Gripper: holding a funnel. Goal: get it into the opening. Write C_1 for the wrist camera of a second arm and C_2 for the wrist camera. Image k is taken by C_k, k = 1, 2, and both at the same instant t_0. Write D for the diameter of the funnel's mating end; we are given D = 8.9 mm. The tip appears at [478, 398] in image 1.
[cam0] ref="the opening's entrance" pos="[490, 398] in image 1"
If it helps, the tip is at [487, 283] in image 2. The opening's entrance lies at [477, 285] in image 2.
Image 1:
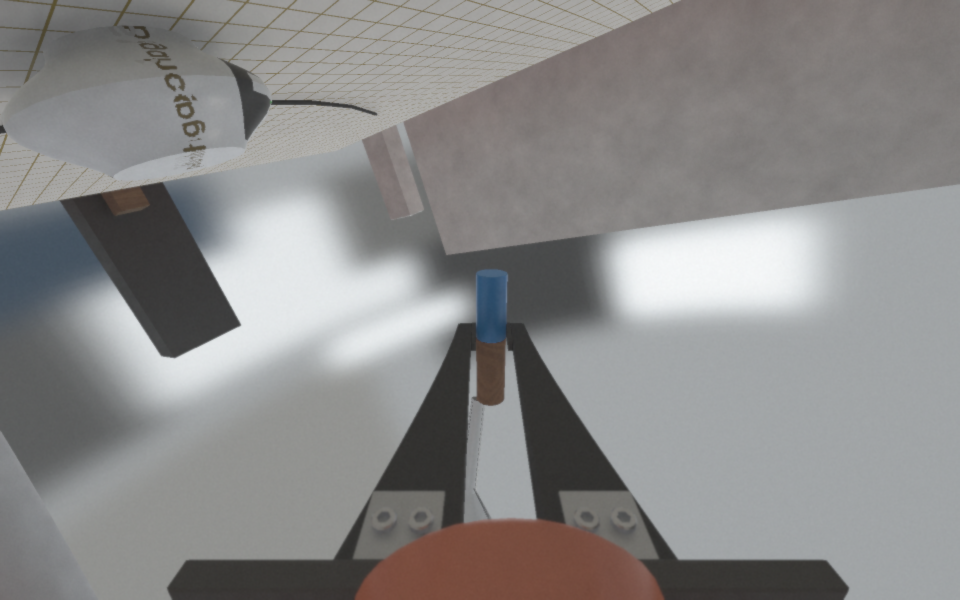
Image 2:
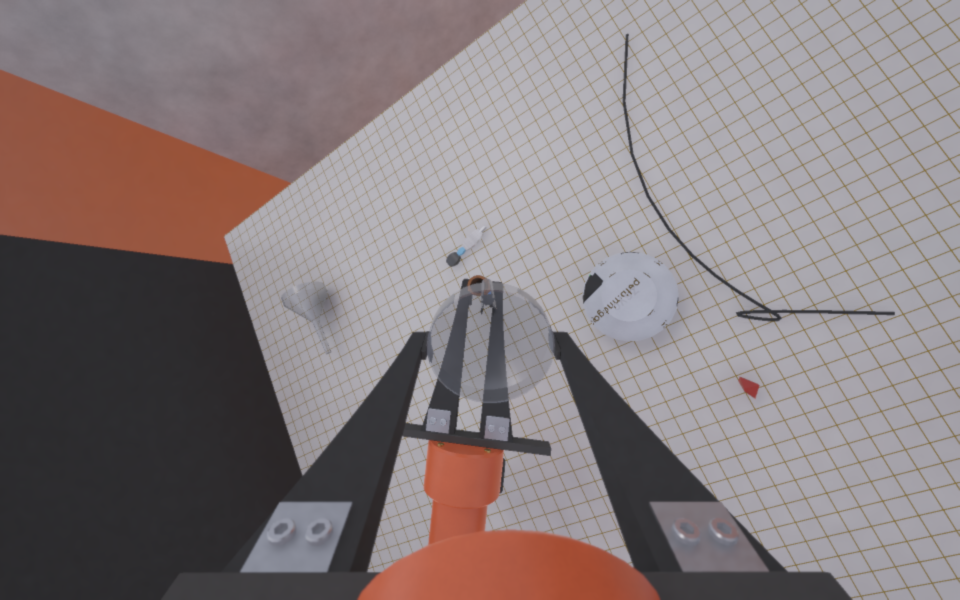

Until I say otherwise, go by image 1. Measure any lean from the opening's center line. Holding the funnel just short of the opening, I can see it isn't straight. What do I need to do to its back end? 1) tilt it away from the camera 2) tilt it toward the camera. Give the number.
1
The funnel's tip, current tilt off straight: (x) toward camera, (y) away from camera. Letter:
y
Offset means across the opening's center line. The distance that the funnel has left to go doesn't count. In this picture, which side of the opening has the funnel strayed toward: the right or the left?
It has strayed toward the left.
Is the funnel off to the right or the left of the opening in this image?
The left
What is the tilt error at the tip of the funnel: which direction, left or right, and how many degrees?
Right, 7°
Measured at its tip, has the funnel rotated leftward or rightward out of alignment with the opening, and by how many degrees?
Rightward, 7°
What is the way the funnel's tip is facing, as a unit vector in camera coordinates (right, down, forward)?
[0.12, -0.99, 0.01]
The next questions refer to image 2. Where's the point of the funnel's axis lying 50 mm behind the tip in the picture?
[488, 313]
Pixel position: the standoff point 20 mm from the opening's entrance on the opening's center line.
[474, 284]
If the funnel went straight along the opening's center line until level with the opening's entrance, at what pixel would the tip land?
[487, 283]
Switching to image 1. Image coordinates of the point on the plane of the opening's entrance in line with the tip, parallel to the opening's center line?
[478, 396]
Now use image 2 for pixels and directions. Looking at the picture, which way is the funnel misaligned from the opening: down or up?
Up
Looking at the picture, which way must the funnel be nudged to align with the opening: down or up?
Down
